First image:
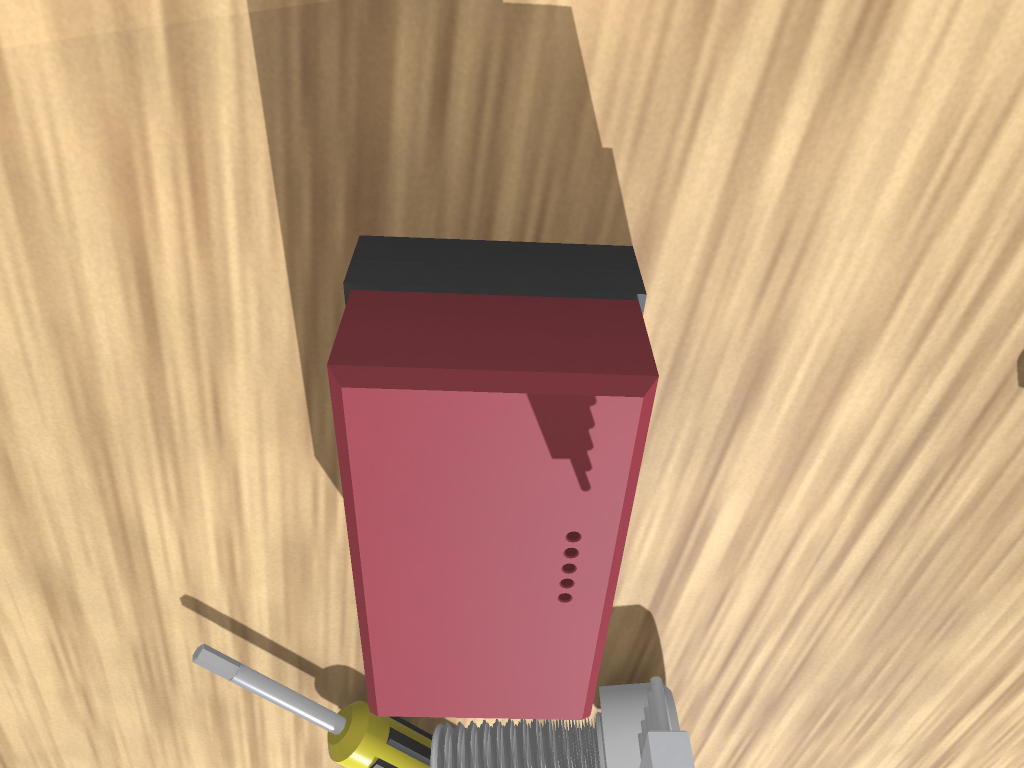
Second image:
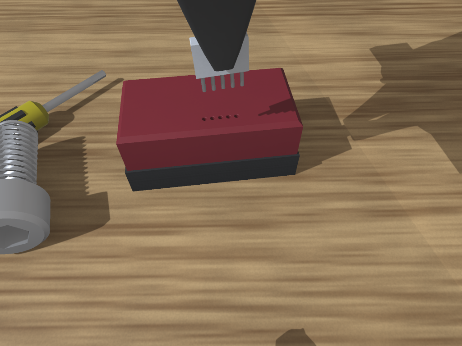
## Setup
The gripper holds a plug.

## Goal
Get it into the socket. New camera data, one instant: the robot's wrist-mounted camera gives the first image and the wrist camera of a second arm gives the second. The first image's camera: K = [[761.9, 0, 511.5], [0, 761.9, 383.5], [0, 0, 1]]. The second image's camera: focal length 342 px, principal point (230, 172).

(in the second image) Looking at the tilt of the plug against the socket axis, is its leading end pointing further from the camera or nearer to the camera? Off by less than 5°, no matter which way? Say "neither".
neither
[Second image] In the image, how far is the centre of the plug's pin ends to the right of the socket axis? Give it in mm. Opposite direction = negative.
2
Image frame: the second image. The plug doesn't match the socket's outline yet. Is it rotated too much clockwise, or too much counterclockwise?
It's rotated too much counterclockwise.
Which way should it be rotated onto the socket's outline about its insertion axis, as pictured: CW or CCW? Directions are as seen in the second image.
CW
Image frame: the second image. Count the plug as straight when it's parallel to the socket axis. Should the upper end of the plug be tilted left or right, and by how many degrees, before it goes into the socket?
Right, 3 degrees
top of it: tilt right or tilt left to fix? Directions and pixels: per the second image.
right
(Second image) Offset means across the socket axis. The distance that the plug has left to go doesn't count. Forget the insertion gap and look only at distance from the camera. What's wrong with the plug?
Too close to the camera.
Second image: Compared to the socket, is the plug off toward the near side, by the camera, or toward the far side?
Toward the near side, 8 mm.
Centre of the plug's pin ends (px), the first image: (649, 708)
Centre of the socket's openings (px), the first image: (569, 568)
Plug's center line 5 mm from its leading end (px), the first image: (654, 748)
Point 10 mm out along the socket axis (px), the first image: (573, 625)
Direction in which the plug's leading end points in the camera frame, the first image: [0.00, -0.64, 0.77]
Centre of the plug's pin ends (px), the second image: (223, 88)
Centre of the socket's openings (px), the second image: (220, 117)
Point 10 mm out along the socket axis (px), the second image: (219, 99)
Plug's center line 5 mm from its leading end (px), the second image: (222, 76)
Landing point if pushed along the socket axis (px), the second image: (224, 131)
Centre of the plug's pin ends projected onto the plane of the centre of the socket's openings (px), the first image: (626, 566)
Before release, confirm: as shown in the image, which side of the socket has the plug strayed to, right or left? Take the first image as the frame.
Right
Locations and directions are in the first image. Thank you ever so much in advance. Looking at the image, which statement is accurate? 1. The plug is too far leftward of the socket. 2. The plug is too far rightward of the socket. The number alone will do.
2
